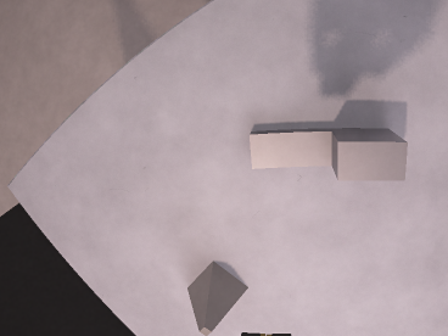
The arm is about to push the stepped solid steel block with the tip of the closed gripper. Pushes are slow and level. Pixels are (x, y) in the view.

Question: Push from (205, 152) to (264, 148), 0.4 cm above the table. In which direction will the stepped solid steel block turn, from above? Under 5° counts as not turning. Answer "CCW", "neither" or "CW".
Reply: neither
